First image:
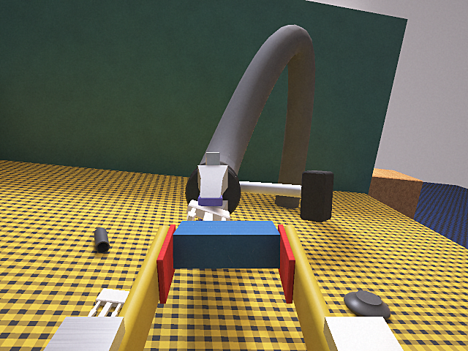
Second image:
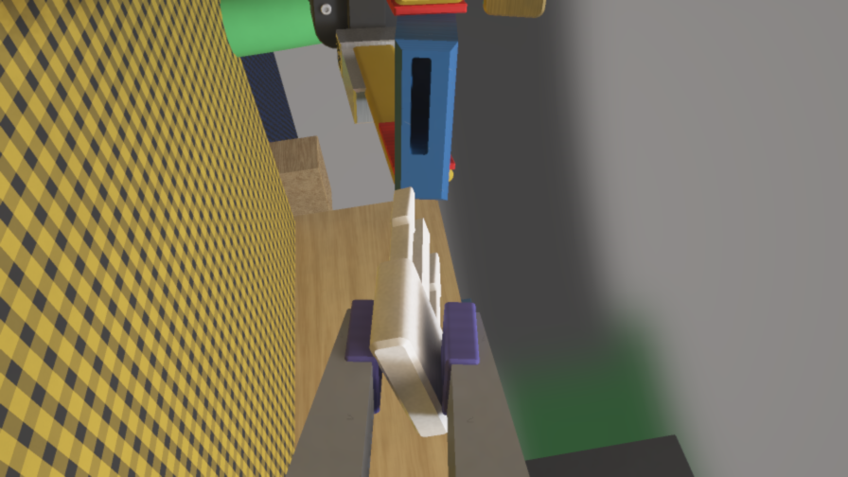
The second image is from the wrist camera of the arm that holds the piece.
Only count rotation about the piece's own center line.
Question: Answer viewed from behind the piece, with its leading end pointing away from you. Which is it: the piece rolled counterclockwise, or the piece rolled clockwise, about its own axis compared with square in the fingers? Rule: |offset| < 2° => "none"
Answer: Counterclockwise

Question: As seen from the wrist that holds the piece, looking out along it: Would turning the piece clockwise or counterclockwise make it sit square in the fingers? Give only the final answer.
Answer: Clockwise

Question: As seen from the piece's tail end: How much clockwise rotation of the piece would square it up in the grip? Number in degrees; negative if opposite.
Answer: 18.3

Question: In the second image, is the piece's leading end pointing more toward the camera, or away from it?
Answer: Away

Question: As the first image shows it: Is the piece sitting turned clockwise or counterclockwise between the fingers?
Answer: Clockwise
